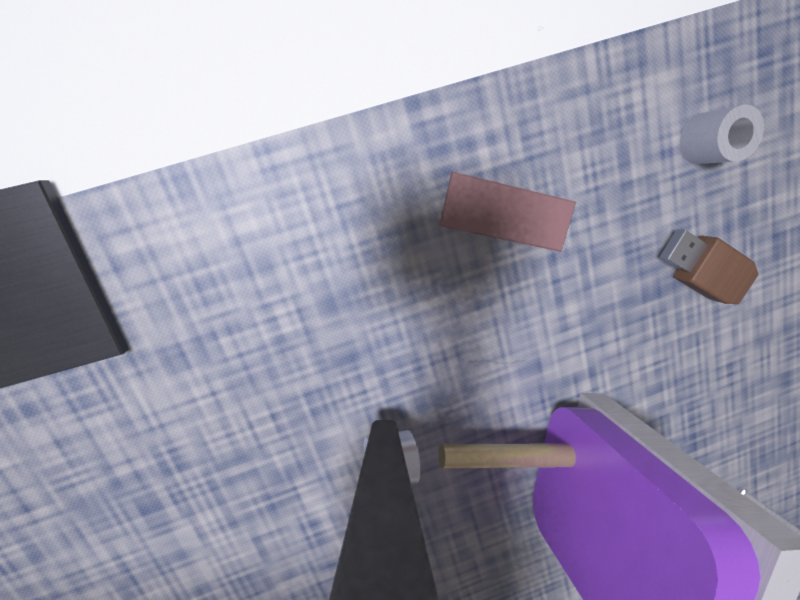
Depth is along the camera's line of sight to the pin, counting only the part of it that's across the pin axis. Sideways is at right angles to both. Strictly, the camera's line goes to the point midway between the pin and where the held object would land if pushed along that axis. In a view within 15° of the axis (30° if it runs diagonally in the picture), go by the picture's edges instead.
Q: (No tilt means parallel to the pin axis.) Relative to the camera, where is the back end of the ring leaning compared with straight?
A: Toward the camera
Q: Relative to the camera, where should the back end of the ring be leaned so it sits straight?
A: Away from the camera
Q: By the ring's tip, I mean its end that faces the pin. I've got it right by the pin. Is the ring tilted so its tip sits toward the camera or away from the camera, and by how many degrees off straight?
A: Tip away from the camera, 1.9°
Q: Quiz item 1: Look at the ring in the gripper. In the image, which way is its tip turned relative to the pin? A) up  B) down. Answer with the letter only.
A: A
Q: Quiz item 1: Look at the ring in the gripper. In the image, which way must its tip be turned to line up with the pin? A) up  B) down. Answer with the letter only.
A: B
